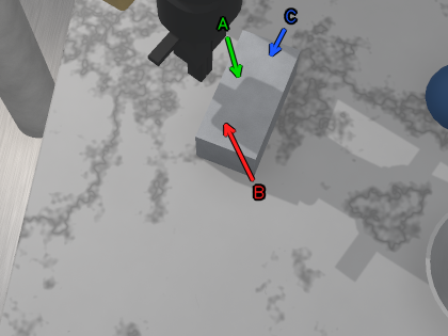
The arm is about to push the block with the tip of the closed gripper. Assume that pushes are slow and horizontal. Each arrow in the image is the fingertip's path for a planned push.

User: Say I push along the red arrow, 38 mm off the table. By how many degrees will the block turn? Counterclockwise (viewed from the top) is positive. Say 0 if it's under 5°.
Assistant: -18
